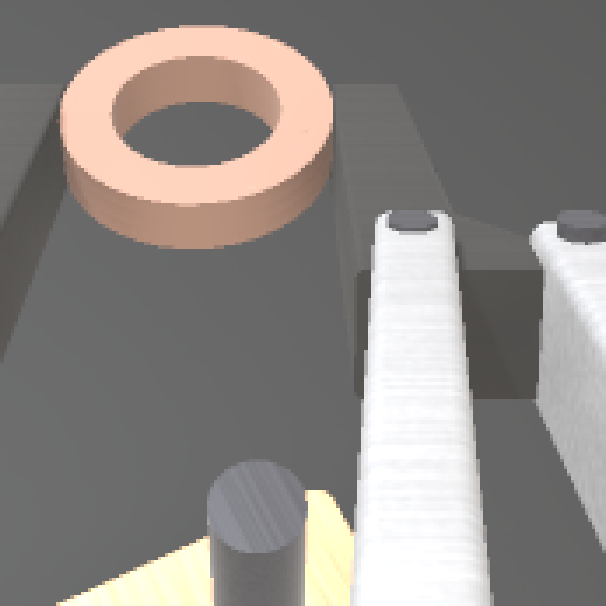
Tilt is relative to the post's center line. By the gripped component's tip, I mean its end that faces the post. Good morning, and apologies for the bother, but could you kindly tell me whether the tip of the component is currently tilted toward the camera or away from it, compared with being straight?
Toward

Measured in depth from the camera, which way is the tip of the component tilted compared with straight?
Toward the camera

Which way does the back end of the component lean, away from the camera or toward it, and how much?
Away from the camera, 9 degrees.

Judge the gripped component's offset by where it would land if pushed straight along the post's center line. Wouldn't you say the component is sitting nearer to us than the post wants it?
No

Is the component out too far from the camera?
Yes

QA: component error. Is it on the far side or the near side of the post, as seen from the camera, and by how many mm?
Far side, 5.0 mm

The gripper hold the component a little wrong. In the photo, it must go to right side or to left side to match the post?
Right side
